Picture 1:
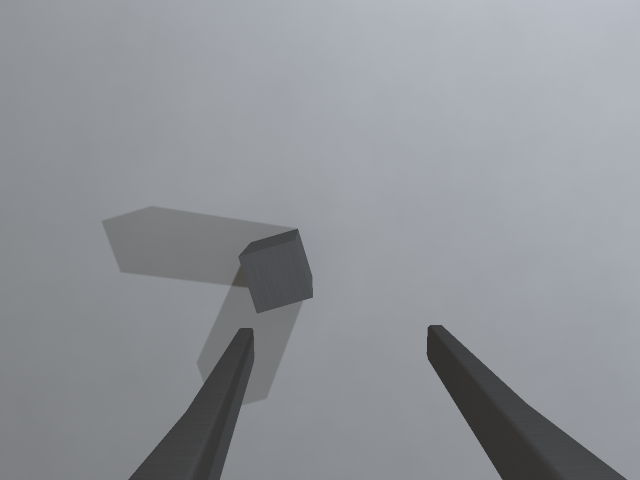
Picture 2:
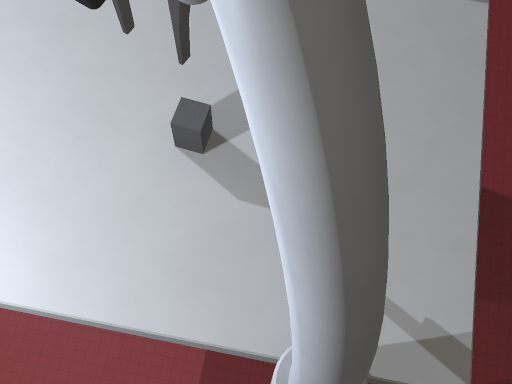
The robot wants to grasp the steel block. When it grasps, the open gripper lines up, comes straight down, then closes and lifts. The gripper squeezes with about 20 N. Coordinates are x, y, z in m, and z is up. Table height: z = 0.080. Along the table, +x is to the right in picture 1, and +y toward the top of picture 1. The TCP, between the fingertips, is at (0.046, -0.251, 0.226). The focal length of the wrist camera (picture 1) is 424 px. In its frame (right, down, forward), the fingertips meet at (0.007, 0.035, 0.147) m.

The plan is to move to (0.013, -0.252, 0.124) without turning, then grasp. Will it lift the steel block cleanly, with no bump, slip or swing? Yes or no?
Yes

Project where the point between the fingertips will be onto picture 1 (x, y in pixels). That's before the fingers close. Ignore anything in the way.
(271, 275)

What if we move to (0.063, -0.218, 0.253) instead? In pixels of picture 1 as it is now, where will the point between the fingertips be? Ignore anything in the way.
(412, 262)

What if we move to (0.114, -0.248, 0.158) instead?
(466, 281)

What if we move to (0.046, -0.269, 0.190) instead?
(334, 347)

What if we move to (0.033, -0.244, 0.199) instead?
(304, 299)

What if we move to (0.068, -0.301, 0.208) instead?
(391, 440)

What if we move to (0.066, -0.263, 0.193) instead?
(381, 337)

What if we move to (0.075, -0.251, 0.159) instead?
(389, 289)

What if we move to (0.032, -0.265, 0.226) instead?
(301, 380)
